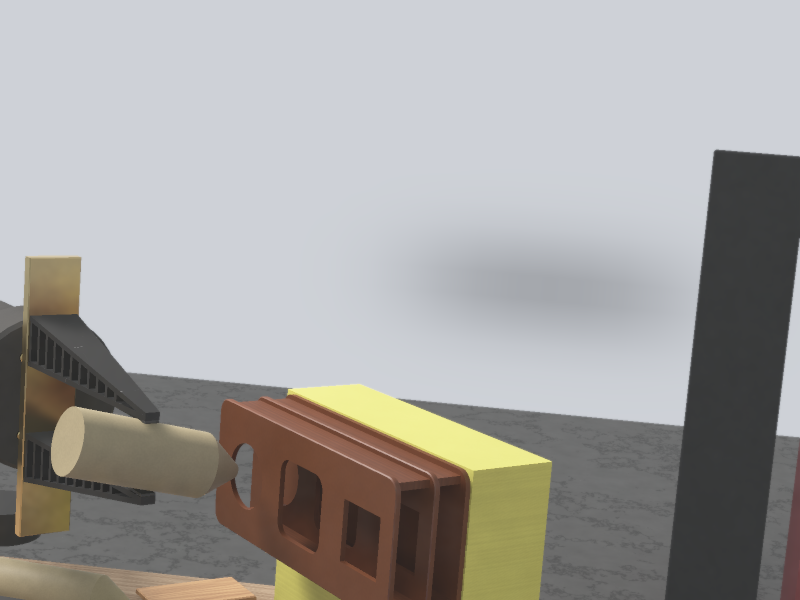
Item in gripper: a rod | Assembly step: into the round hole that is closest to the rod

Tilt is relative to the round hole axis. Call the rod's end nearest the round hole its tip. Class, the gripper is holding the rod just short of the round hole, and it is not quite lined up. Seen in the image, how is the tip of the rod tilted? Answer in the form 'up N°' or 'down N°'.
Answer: down 14°
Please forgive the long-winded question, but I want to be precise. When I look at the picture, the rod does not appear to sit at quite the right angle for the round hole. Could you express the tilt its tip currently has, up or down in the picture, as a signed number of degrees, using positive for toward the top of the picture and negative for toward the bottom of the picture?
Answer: -14°
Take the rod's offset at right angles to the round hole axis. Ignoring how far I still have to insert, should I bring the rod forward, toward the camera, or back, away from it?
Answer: I should bring it back.
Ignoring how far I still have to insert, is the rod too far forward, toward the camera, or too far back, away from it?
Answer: It's too far forward.
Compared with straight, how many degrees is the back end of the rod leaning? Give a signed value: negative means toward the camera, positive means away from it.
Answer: -5°
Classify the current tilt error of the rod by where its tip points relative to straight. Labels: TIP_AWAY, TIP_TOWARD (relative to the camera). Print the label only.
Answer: TIP_AWAY
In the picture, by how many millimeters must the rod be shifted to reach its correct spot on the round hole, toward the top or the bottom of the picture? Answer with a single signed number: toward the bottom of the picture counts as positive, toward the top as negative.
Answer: +2.6 mm
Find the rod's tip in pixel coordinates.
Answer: (234,470)
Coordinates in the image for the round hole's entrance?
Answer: (245,476)
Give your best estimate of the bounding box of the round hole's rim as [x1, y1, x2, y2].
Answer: [230, 443, 262, 509]
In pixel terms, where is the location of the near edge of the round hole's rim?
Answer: (261,474)
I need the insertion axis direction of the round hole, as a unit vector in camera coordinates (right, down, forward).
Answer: [0.82, -0.03, 0.57]
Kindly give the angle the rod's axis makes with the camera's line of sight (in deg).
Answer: 58 deg
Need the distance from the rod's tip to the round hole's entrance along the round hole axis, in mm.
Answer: 7.1 mm
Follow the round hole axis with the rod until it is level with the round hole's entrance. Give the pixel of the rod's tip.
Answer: (250,469)
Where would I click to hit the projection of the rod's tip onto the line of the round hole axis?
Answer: (229,478)
